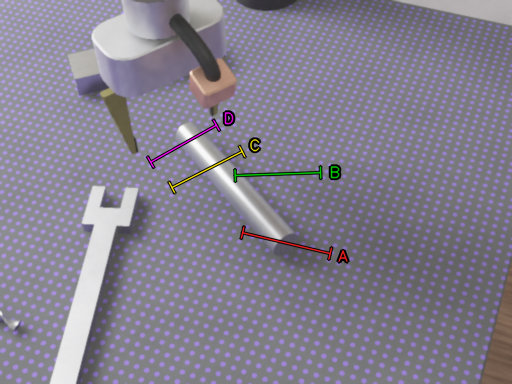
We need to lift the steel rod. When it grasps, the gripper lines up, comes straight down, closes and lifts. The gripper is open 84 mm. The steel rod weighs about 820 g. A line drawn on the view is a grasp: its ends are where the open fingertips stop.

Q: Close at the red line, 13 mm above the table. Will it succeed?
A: No
